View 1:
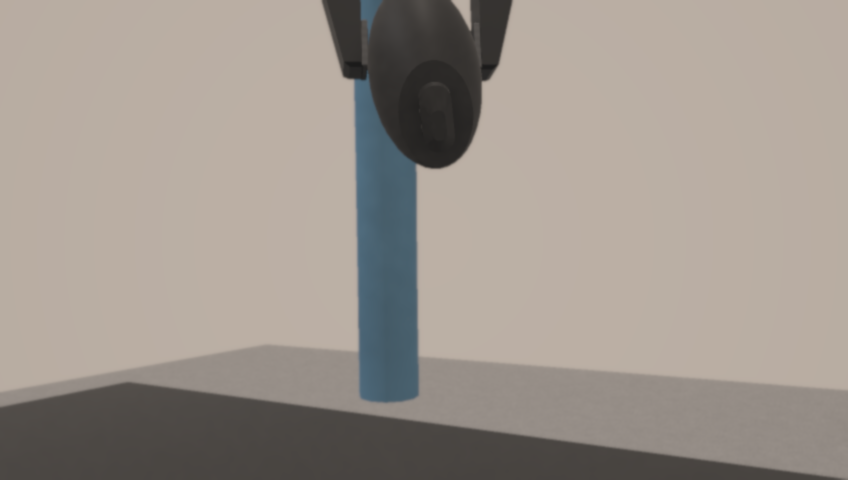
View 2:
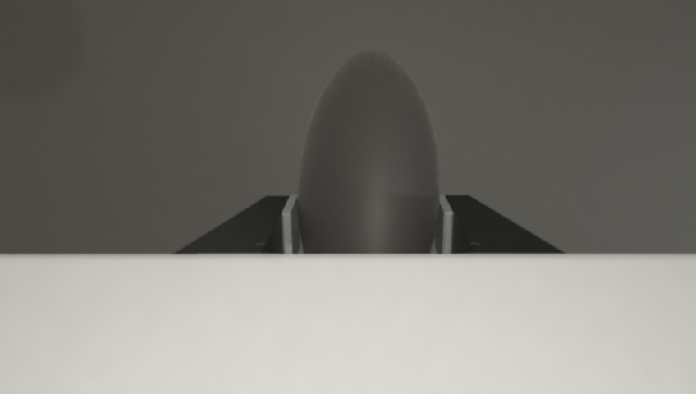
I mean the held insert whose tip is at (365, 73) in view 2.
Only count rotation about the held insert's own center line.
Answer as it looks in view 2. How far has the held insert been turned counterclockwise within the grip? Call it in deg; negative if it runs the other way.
-10
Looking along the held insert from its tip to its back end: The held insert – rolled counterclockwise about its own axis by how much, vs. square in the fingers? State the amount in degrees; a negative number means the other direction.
10
